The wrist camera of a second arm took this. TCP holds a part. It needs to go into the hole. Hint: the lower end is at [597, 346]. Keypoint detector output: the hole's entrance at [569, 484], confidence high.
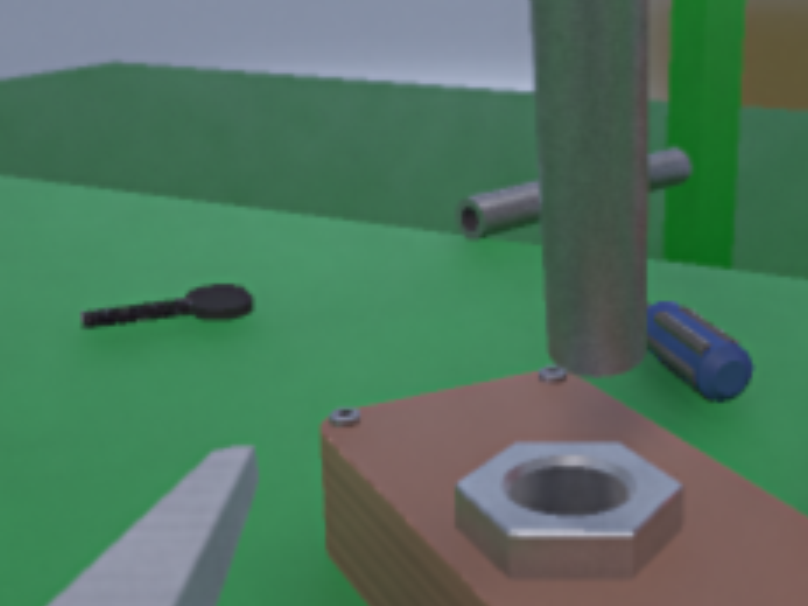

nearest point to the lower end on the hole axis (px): [570, 367]
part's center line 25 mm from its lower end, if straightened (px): [600, 189]
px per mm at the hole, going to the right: 6.5
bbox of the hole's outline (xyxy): [509, 458, 628, 512]
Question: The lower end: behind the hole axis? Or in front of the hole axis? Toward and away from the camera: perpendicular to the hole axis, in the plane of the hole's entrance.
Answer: behind
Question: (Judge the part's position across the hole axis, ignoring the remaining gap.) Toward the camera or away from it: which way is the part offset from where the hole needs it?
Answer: Away
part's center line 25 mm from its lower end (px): [593, 206]
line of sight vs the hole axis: 64 degrees
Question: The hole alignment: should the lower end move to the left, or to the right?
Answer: left
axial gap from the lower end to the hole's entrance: 19.0 mm
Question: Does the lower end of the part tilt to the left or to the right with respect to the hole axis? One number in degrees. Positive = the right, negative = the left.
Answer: 2
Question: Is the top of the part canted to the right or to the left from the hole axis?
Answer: left
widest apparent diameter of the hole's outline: 119 px
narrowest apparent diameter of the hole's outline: 53 px
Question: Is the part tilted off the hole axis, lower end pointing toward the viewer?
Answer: no
